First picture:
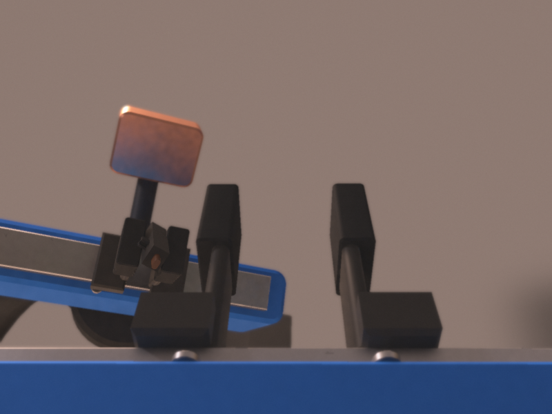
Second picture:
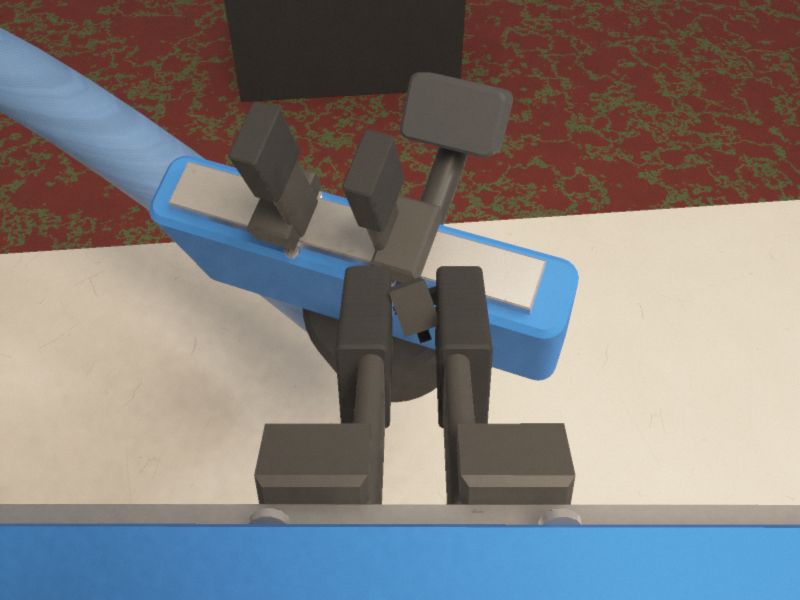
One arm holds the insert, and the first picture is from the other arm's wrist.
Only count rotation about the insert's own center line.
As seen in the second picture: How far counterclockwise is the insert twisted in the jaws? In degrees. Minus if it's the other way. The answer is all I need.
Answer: 19
